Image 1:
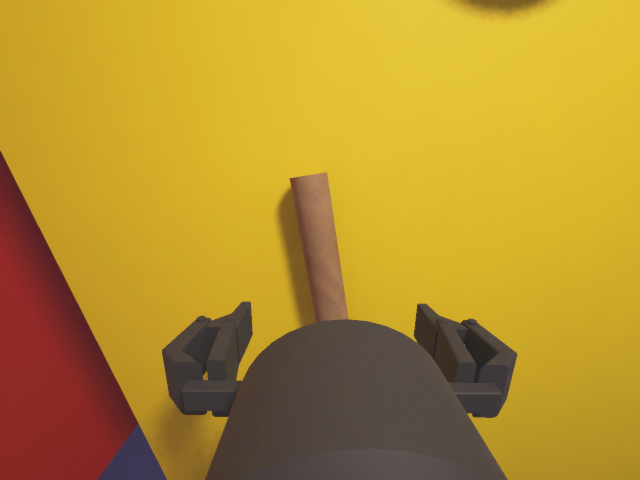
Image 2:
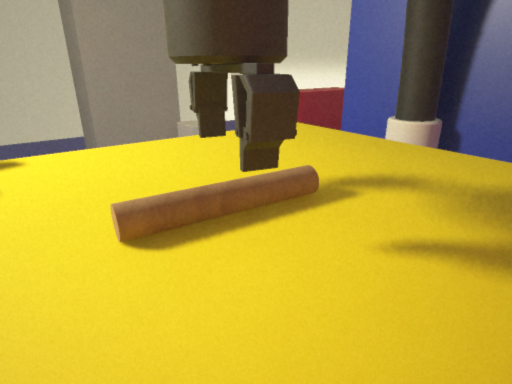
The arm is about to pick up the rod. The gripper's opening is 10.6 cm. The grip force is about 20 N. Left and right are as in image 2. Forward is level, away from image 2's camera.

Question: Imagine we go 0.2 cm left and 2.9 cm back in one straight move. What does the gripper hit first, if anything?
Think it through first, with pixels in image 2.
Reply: Path of the gripper's tip: [231, 149] to [226, 159]
Height above the table: 5.1 cm to 5.1 cm
Nothing is in the way.
Answer: Nothing
